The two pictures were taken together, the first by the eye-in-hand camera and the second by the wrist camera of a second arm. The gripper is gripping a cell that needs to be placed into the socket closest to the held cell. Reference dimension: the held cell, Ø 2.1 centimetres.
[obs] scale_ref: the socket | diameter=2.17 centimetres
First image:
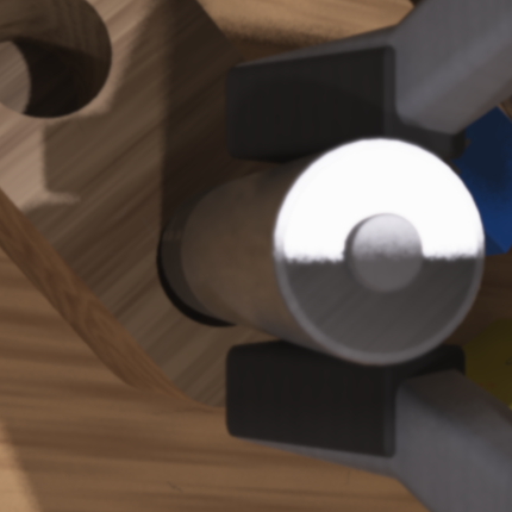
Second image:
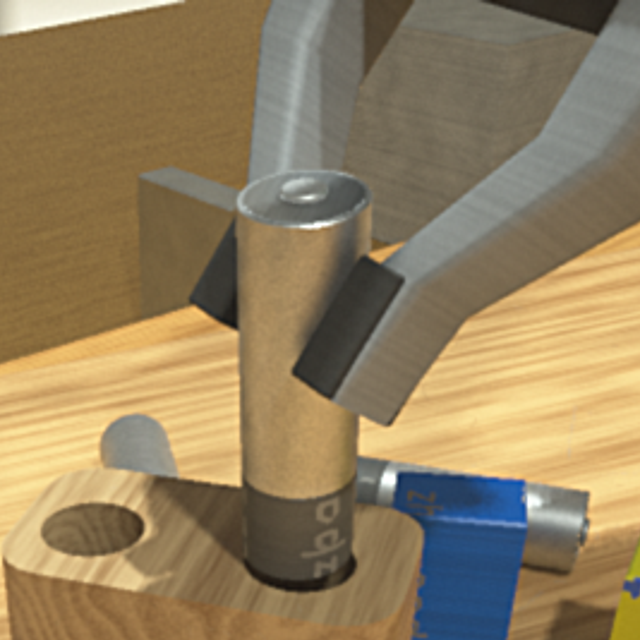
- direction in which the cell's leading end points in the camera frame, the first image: [-0.25, 0.00, 0.97]
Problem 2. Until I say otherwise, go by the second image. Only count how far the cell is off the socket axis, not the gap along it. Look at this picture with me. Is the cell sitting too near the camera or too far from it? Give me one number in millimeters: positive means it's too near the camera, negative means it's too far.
-1 mm
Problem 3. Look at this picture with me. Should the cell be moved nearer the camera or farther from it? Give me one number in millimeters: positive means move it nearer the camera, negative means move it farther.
+1 mm
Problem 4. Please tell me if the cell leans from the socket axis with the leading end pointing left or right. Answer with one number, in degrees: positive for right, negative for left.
2
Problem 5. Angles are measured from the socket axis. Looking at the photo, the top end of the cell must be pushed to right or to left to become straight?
right
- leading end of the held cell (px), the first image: (226, 251)
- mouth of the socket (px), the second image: (299, 561)
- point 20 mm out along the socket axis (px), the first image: (262, 251)
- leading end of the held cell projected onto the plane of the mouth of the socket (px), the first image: (221, 253)
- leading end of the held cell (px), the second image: (296, 546)
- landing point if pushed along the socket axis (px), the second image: (296, 558)
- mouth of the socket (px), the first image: (221, 260)
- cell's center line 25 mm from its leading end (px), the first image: (264, 251)
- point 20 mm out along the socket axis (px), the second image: (305, 470)
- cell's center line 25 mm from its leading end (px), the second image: (298, 437)
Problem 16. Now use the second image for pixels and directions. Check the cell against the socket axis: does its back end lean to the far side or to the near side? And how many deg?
7° to the near side
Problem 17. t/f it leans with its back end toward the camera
true
